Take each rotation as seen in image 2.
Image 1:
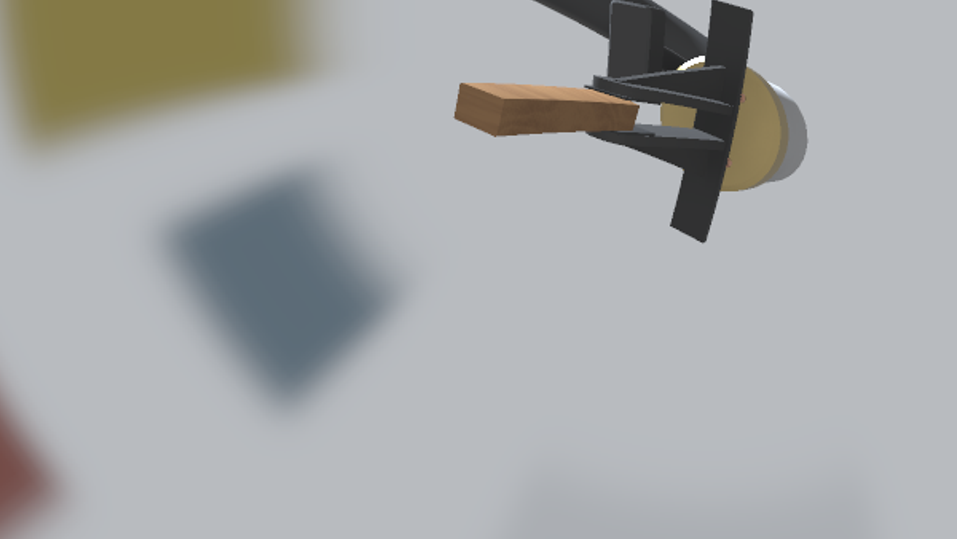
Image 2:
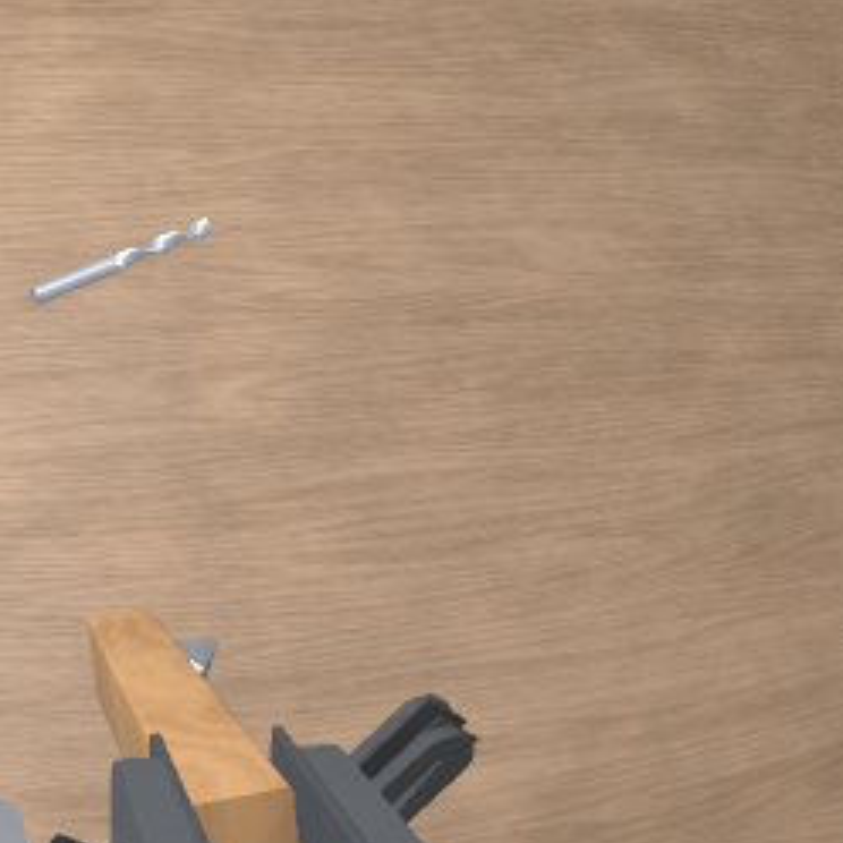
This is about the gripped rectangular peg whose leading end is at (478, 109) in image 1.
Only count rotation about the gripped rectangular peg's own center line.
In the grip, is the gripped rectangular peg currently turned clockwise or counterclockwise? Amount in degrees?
7 deg counterclockwise

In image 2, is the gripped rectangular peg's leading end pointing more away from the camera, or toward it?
away

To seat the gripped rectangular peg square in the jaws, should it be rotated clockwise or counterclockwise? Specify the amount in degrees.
7 deg clockwise
